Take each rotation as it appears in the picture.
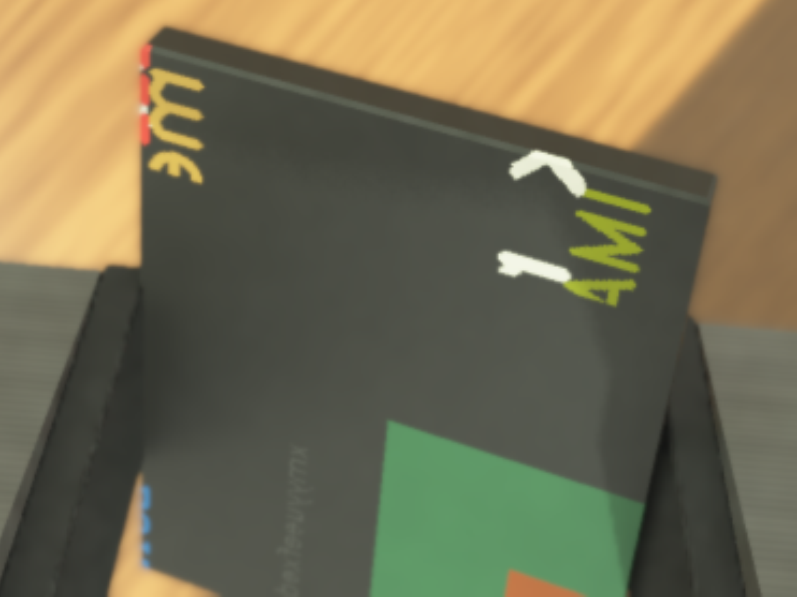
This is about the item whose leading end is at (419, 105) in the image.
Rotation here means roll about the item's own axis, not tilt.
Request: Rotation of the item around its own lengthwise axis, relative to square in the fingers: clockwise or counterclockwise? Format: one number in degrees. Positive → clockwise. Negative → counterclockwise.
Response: 17
